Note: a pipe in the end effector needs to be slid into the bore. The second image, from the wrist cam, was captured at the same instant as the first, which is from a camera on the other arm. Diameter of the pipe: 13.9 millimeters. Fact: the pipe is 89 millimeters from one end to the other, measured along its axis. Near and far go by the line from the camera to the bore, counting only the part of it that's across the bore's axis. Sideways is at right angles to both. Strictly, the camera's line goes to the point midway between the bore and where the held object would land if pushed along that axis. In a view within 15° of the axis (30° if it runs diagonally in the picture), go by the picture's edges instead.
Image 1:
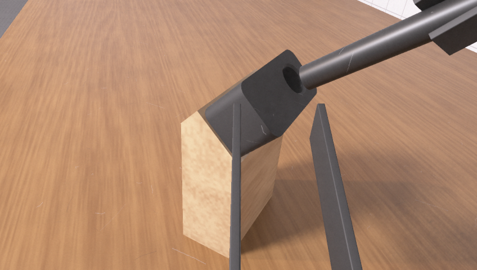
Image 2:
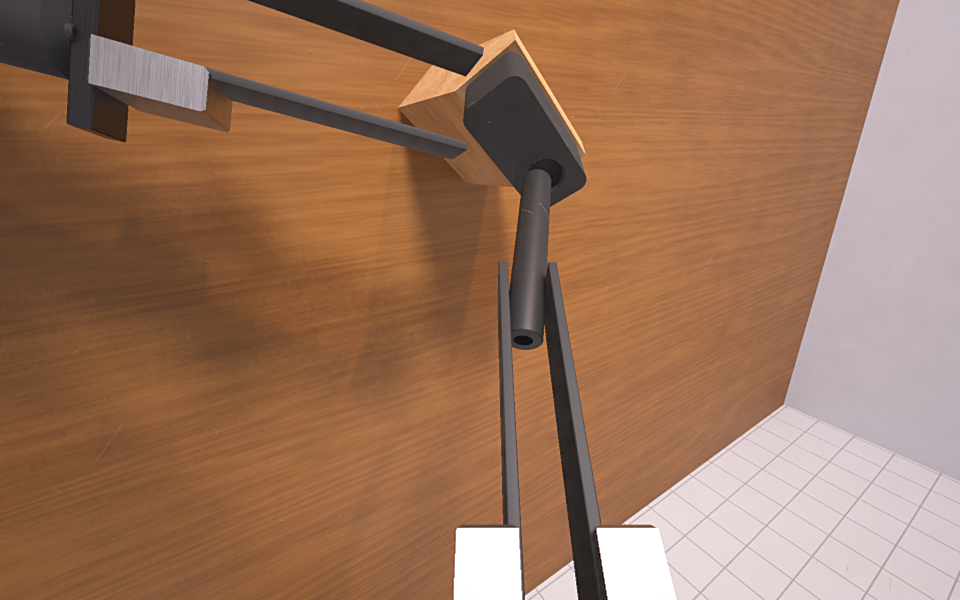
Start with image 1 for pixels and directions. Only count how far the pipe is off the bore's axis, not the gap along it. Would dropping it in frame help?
No
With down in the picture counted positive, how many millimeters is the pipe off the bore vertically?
3.2 mm
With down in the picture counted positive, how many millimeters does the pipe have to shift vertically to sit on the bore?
-3.2 mm
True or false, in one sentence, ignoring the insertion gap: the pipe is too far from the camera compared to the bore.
False, it is not too far from the camera.
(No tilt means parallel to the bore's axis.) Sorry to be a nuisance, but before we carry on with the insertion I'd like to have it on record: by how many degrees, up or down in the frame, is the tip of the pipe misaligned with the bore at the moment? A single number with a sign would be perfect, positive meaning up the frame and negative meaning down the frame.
+9°
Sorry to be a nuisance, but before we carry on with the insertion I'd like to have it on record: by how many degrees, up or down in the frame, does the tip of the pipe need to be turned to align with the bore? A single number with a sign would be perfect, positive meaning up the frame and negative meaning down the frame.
-9°
